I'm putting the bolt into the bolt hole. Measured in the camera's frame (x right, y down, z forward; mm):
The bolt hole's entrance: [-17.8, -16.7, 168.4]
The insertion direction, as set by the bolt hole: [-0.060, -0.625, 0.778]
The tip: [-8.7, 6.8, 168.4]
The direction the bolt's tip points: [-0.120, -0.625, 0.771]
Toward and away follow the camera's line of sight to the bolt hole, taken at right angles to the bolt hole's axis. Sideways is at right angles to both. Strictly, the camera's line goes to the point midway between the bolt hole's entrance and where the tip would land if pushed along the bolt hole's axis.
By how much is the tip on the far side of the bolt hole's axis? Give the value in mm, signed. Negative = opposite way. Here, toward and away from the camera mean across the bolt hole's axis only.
17.9

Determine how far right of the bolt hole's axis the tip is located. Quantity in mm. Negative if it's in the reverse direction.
9.1

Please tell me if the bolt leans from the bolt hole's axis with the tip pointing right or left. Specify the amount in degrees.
Left, 3°
